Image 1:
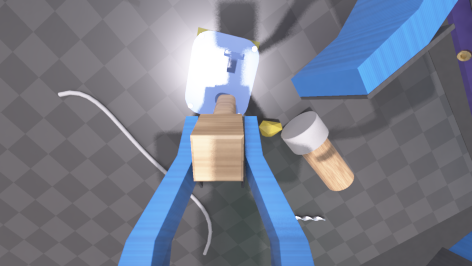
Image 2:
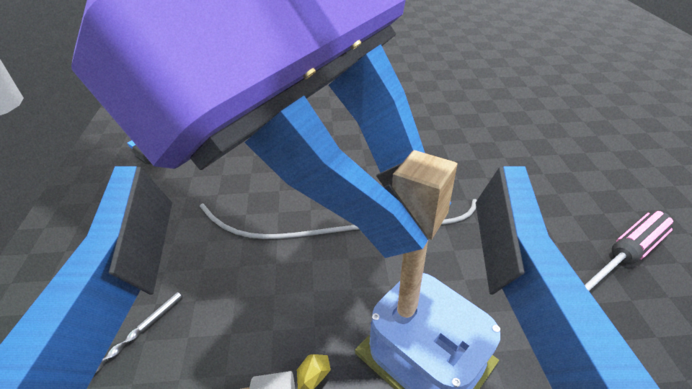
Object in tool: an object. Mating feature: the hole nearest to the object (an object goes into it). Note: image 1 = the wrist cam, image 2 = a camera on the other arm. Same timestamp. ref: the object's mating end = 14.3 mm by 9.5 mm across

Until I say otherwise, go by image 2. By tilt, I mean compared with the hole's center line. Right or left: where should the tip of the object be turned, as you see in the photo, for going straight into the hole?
left
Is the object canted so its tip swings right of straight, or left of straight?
Right
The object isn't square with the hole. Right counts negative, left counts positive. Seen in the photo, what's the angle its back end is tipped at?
2°
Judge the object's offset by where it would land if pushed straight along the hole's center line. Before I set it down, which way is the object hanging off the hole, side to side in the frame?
Right
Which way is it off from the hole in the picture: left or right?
Right
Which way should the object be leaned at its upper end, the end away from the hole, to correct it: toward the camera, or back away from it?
Toward the camera
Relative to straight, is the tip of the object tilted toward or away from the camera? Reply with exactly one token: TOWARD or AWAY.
TOWARD
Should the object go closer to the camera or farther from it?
Farther
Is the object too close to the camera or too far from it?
Too close
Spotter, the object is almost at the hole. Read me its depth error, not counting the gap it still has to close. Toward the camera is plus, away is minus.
+1.9 mm
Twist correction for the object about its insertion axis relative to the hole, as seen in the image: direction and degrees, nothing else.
clockwise 13°
